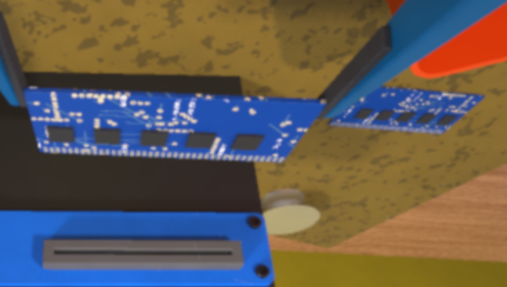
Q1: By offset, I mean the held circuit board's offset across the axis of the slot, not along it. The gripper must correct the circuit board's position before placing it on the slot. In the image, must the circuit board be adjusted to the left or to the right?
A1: To the right
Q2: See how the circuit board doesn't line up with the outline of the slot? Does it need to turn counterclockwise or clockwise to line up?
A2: counterclockwise
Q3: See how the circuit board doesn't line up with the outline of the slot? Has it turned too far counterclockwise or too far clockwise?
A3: clockwise
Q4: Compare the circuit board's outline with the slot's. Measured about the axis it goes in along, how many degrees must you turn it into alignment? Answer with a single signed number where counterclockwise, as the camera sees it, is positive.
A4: +4 degrees
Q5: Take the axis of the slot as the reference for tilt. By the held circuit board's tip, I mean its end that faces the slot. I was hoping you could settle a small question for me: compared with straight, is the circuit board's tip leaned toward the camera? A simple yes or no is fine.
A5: No
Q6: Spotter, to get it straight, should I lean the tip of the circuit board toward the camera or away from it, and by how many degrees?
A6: Toward the camera, 10°
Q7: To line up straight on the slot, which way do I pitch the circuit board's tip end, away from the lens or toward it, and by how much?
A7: Toward the lens, 10°
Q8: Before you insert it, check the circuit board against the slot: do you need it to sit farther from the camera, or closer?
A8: Closer
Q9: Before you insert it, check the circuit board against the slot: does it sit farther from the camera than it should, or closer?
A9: Farther
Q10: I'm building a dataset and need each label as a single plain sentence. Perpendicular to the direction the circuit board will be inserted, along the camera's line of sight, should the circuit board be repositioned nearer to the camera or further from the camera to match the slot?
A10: It should be repositioned nearer to the camera.
